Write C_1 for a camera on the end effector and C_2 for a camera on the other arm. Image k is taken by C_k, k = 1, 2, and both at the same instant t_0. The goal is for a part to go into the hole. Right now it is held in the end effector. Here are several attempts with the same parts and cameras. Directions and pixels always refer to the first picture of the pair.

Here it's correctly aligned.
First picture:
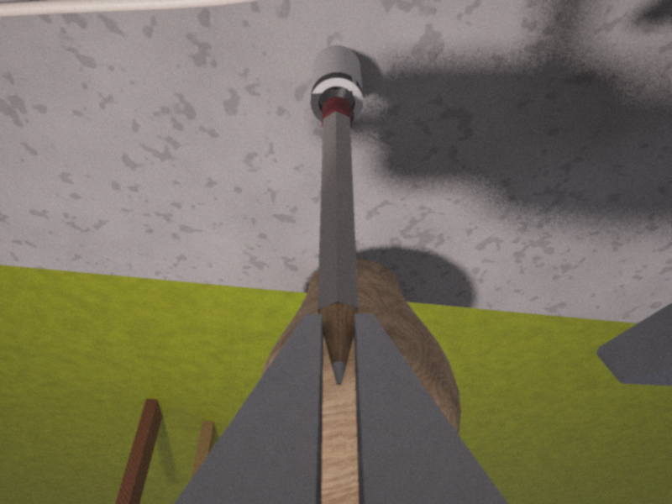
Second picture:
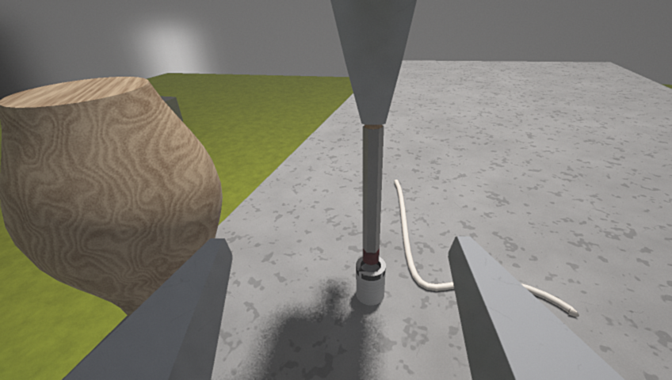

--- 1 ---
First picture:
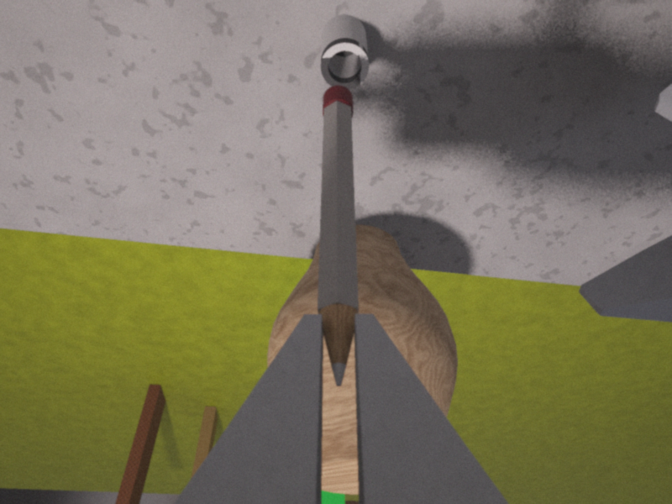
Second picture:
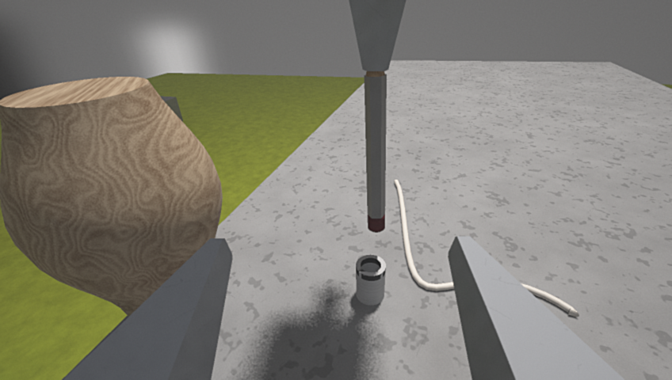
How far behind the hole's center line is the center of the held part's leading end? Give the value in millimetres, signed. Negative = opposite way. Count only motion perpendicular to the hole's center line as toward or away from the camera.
-3
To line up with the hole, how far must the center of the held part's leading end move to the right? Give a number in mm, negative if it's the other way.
+3
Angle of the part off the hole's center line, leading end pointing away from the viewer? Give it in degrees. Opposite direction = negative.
-2
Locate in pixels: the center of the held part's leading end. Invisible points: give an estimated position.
(337,97)

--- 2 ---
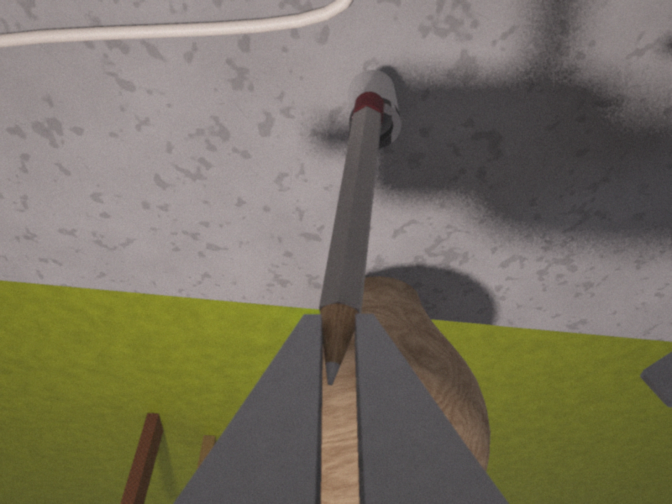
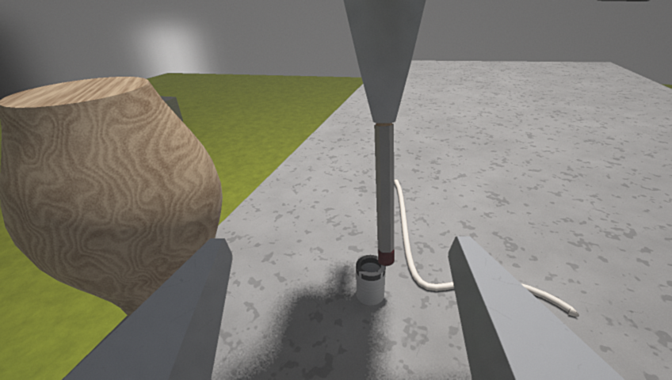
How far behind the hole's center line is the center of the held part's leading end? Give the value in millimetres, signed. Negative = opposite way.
-10
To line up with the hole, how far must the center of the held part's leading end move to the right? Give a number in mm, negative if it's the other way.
+1
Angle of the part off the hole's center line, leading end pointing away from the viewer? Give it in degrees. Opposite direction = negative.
-2
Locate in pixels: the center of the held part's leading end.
(369,103)

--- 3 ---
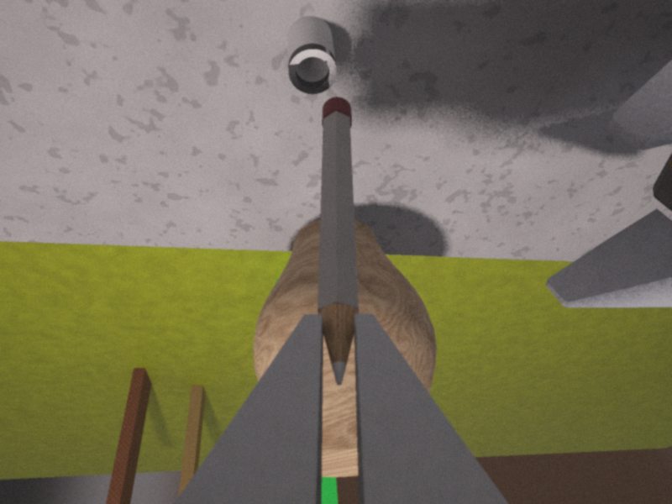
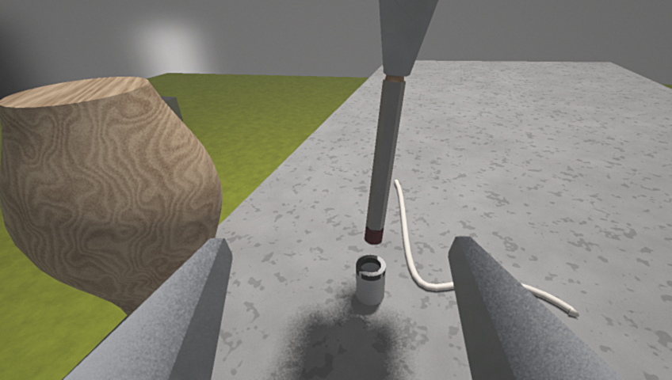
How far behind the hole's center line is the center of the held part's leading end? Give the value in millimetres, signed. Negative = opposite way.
-1
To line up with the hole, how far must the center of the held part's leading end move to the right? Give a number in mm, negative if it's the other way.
-7
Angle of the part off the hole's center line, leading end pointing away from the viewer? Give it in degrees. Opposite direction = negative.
+5
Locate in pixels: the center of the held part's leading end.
(336,108)
